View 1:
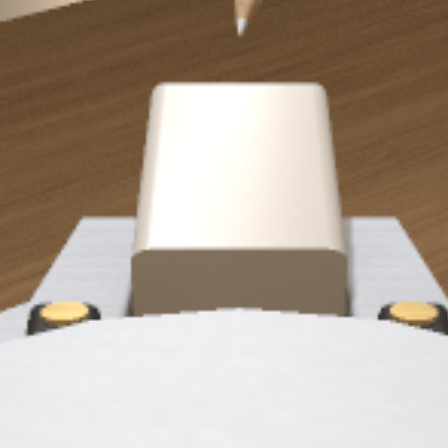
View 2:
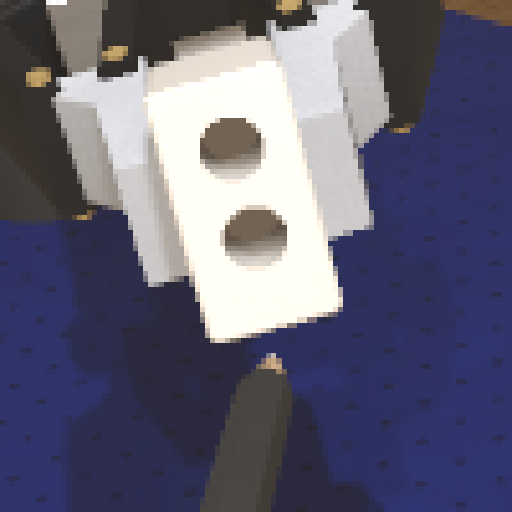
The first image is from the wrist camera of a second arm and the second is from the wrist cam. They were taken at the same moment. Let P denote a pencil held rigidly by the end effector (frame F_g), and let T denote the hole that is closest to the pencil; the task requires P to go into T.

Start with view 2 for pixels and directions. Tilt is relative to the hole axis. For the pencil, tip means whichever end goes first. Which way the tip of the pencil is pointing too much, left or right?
It points too much to the right.
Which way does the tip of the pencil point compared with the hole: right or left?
Right
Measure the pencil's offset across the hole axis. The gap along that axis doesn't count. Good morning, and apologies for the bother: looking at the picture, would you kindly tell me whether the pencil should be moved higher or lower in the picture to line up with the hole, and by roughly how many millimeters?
Higher, by 1.4 mm
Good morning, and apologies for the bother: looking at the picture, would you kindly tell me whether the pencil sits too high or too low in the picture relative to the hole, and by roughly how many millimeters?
Too low, by 1.4 mm
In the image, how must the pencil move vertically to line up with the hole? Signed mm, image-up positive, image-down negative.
+1.4 mm
